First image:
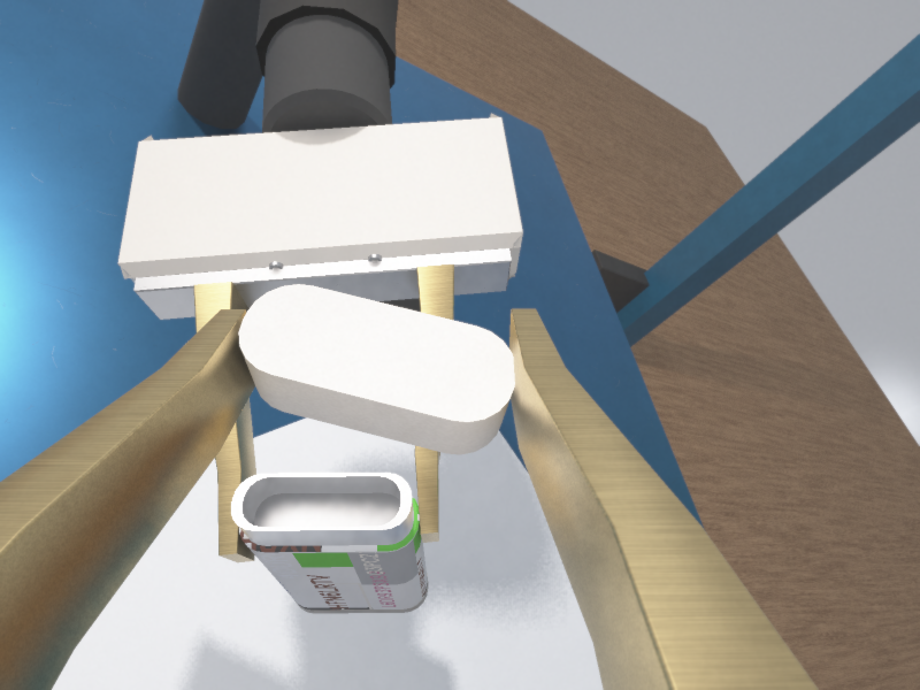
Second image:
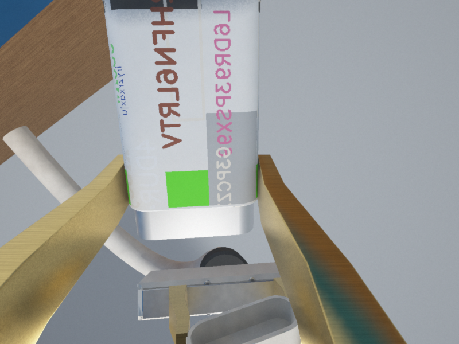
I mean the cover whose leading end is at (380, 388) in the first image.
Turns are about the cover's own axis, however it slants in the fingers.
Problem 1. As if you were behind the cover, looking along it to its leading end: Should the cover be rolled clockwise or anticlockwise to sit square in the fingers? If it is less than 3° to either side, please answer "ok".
Anticlockwise
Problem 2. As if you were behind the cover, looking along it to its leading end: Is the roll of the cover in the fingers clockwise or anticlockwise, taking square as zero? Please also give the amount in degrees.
Clockwise, 14°
